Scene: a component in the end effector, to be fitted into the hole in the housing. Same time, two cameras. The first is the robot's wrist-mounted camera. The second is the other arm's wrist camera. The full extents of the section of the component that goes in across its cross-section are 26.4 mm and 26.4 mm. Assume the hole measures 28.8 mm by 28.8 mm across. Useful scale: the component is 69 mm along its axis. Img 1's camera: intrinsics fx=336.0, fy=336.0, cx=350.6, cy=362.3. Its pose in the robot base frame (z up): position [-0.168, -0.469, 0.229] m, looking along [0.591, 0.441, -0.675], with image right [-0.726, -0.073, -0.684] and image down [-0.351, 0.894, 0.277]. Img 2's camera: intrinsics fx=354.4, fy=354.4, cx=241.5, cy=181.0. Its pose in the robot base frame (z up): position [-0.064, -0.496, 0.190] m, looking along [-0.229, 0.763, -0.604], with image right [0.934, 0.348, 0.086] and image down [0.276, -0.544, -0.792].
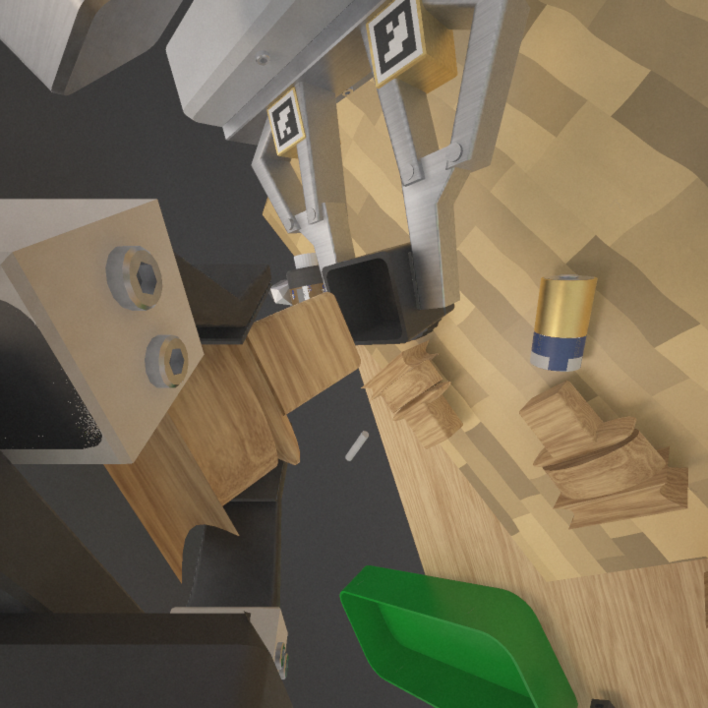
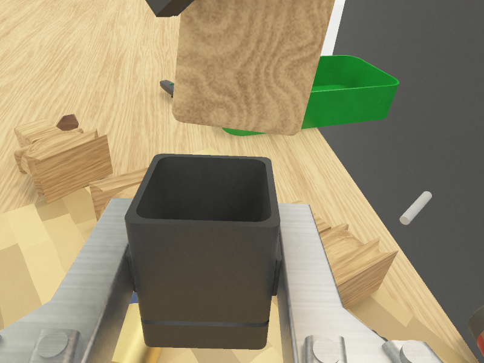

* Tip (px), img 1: x=326, y=333
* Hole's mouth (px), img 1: x=362, y=303
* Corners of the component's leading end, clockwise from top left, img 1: x=294, y=306, x=332, y=291, x=362, y=364, x=322, y=367
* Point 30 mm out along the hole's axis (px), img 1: x=303, y=330
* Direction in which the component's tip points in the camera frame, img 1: [0.70, -0.44, 0.56]
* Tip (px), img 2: x=231, y=110
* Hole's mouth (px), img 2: x=208, y=184
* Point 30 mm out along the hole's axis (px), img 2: x=206, y=53
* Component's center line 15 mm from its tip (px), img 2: x=242, y=41
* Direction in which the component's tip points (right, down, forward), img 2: [-0.18, 0.88, 0.45]
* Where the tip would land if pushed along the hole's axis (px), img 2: x=229, y=174
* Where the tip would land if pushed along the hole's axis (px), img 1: x=356, y=318

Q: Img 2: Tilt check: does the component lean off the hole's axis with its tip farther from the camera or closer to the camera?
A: Closer

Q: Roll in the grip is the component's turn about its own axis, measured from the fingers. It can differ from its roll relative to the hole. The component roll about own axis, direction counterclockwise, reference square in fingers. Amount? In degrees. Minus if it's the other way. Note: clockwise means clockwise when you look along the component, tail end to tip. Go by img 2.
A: 30

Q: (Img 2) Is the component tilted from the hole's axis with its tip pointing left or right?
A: Left

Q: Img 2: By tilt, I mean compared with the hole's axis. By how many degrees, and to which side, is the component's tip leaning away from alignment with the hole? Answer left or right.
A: 8 degrees, left

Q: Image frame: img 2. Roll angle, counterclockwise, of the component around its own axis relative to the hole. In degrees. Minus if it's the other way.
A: 8

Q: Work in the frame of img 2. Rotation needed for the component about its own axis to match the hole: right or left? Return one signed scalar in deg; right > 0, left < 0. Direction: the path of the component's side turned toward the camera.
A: -8

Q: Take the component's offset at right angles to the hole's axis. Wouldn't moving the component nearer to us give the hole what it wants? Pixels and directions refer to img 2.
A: Yes

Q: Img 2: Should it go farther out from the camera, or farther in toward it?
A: Farther in toward the camera, 5 mm.

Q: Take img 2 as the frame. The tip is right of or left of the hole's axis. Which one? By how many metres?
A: 0.005 m right

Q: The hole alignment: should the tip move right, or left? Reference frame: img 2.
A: Left

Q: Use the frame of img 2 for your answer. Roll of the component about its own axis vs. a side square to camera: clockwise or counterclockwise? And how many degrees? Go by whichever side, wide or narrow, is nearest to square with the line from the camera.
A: 9° counterclockwise
